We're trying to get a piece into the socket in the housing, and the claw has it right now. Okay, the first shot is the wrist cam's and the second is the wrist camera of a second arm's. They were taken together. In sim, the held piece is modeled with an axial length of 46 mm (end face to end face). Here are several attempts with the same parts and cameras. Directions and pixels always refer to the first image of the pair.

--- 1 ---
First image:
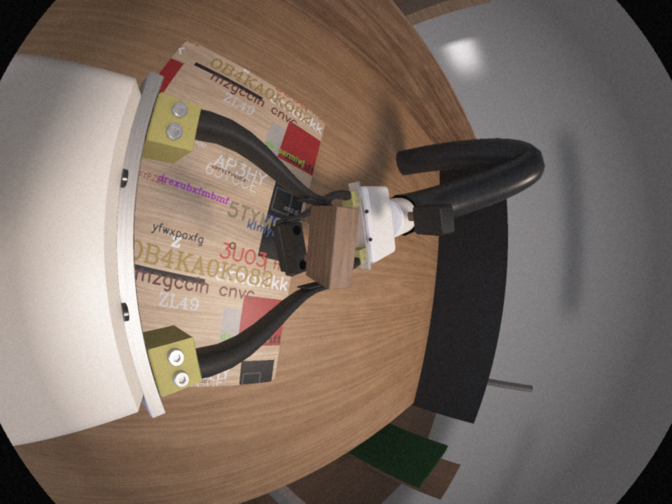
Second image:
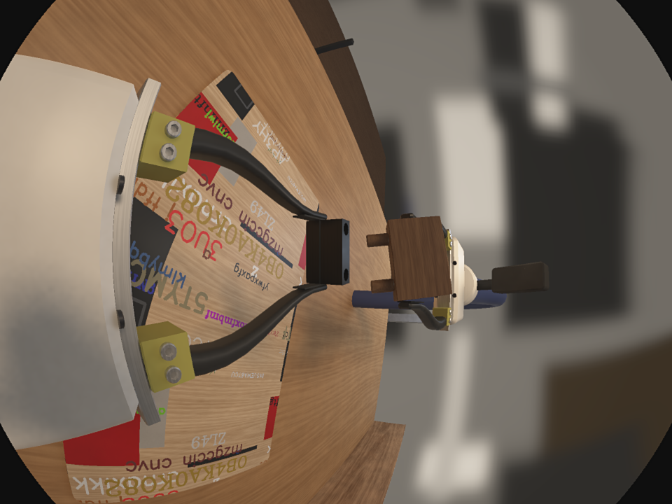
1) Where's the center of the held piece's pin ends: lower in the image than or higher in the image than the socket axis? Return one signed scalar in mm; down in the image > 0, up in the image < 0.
-6.7

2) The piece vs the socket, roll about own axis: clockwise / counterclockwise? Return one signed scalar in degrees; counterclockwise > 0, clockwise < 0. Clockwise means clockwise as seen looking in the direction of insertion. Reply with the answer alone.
-12

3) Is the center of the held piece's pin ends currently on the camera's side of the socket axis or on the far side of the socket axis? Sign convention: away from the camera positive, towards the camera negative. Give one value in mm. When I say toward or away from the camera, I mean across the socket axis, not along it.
-2.1

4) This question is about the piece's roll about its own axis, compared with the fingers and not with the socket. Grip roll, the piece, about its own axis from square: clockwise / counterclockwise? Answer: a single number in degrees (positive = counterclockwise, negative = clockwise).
-1
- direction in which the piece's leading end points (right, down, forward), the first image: [-0.52, -0.17, 0.84]
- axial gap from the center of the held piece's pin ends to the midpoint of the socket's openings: 14.2 mm

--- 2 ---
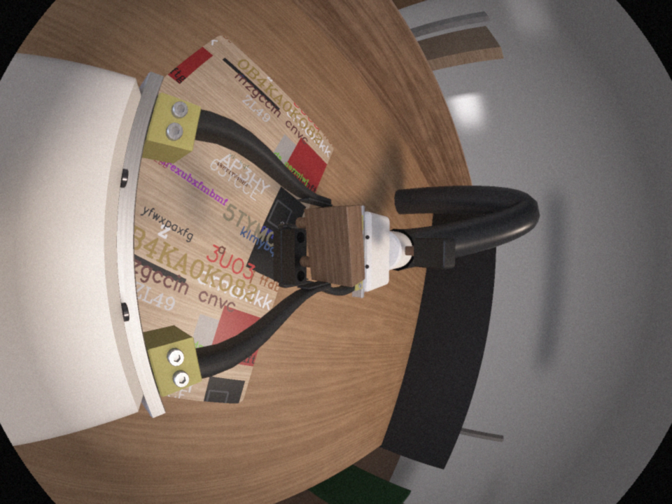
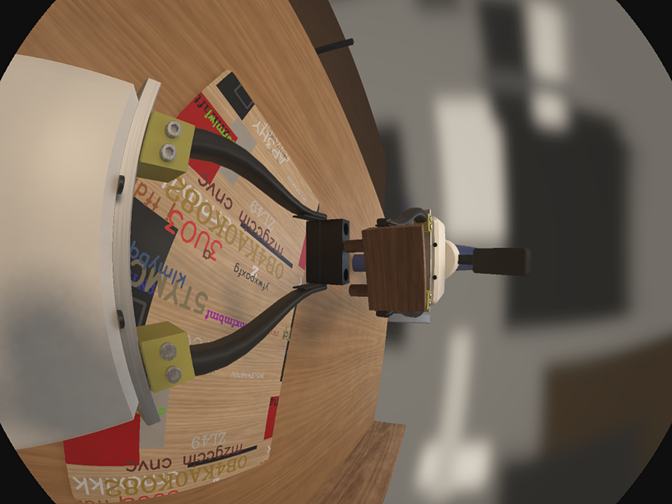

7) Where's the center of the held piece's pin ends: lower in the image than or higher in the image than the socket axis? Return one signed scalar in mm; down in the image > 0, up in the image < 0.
-10.3

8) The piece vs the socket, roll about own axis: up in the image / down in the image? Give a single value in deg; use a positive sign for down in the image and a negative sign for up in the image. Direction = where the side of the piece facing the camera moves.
11

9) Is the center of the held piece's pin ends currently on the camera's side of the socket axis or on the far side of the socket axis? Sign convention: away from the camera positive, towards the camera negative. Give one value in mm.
-1.2

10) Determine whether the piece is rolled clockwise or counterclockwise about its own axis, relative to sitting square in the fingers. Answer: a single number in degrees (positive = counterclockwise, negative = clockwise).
11
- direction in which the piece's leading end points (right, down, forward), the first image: [-0.80, -0.07, 0.59]
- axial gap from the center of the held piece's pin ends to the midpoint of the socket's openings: 1.1 mm

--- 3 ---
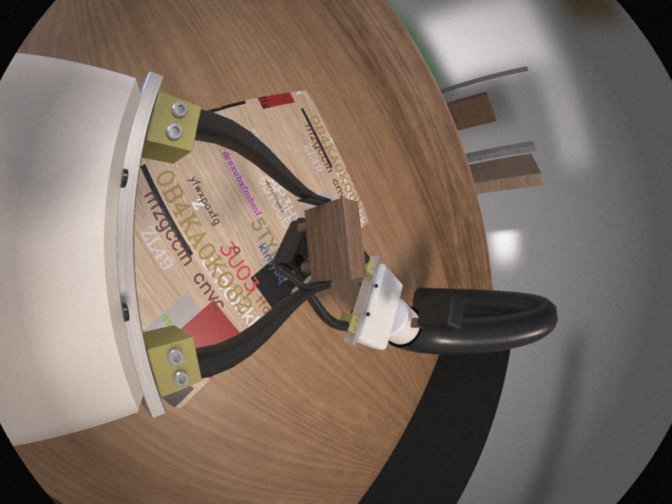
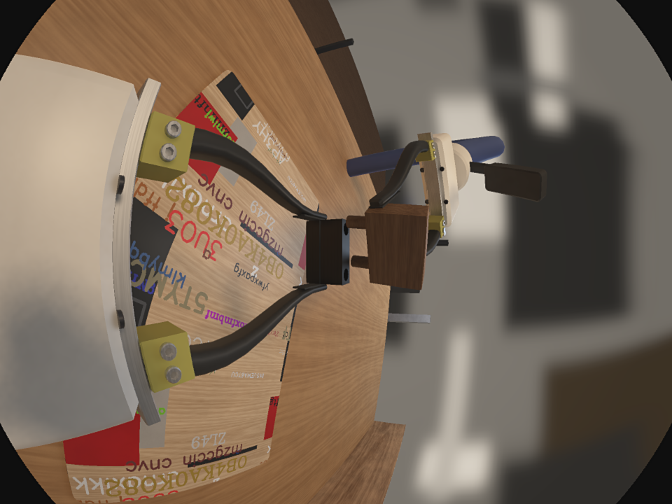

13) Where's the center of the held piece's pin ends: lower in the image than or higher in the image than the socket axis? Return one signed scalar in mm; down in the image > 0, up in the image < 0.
3.5

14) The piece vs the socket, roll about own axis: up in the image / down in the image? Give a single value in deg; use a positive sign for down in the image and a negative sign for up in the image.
31

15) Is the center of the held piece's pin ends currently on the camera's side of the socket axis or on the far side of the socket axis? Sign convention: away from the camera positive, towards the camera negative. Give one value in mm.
-5.7

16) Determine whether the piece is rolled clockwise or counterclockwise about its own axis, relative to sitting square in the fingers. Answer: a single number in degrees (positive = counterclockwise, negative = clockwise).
0
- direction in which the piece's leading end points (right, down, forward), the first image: [-0.77, 0.12, 0.63]
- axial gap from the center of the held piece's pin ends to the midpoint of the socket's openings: 1.7 mm

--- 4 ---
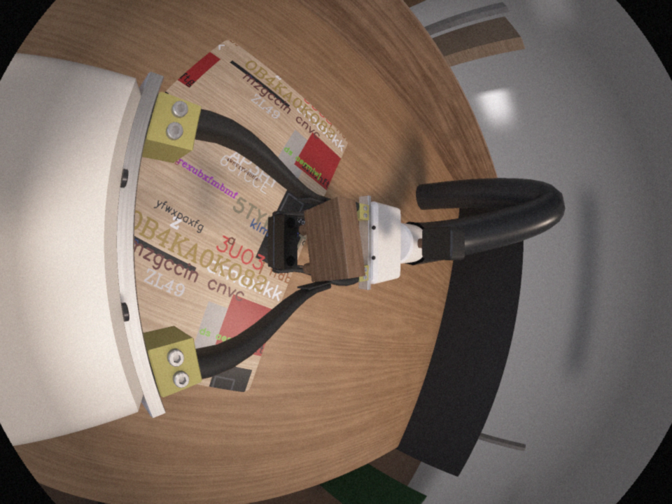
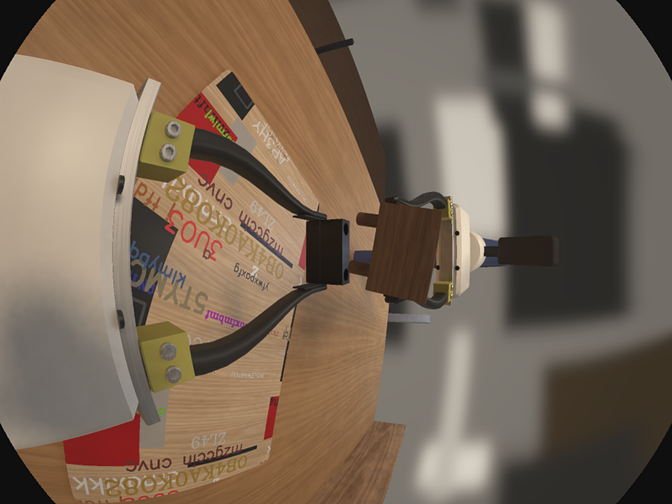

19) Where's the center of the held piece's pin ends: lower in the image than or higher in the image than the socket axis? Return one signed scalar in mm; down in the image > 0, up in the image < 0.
5.4

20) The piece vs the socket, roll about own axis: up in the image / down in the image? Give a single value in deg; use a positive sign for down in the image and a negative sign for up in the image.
0

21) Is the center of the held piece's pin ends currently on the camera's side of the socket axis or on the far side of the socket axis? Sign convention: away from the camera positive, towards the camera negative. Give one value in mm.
6.9

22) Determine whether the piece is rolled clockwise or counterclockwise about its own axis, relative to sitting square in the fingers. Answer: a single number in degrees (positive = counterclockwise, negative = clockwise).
0
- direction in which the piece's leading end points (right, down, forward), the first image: [-0.69, 0.15, 0.70]
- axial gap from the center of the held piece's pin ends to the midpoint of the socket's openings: 7.6 mm

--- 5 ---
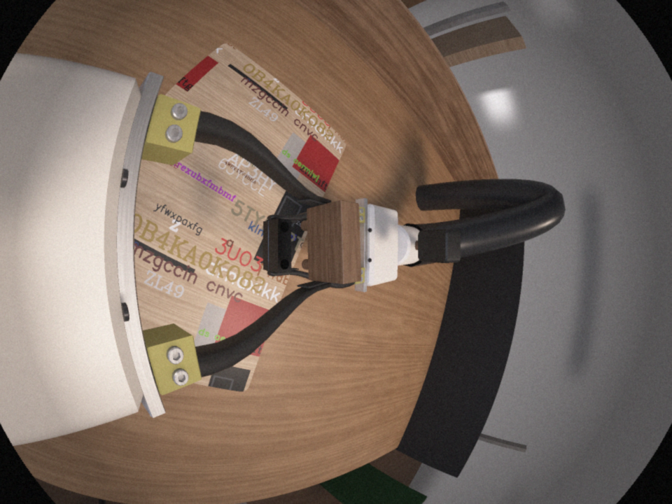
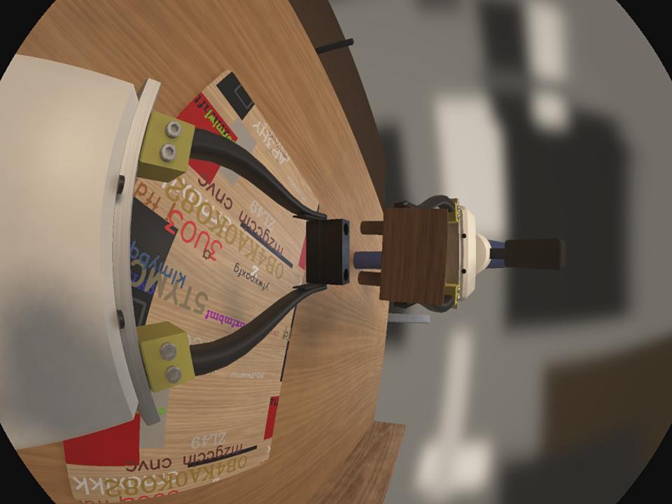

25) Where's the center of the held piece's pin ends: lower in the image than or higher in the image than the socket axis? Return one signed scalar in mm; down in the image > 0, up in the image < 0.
-0.5

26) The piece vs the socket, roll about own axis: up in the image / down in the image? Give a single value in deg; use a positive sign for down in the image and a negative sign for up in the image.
0

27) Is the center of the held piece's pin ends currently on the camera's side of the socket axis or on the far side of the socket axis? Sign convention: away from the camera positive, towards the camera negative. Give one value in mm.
9.5

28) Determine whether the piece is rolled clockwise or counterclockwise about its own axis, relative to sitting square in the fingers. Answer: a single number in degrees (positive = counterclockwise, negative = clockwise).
0
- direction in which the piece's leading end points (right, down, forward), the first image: [-0.68, 0.02, 0.73]
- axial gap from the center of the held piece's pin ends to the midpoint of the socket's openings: 12.5 mm

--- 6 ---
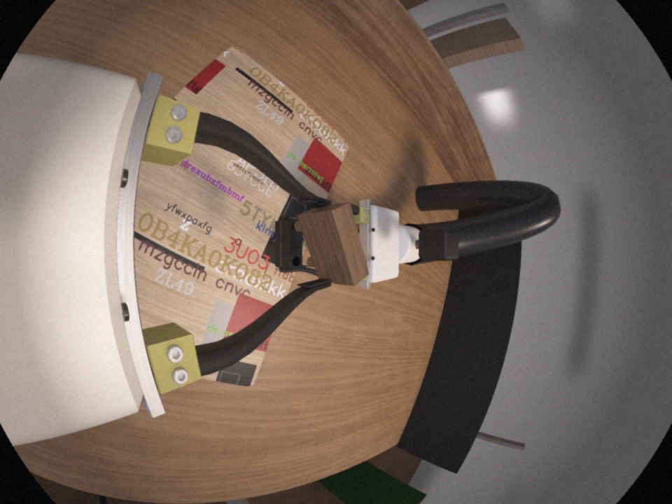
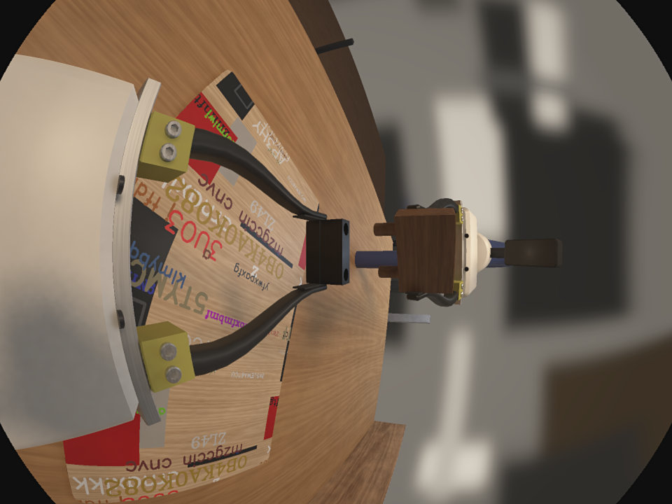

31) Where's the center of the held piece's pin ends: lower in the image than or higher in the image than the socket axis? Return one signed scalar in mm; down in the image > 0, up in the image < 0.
0.4

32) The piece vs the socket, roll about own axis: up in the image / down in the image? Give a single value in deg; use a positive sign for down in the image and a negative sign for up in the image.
24

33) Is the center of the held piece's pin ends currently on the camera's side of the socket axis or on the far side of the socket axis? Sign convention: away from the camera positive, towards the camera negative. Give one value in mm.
-5.7

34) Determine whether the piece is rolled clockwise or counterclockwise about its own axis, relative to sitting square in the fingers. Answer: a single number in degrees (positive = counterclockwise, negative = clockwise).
24
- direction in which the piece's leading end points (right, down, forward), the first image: [-0.70, -0.03, 0.71]
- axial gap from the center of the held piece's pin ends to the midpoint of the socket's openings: 18.1 mm
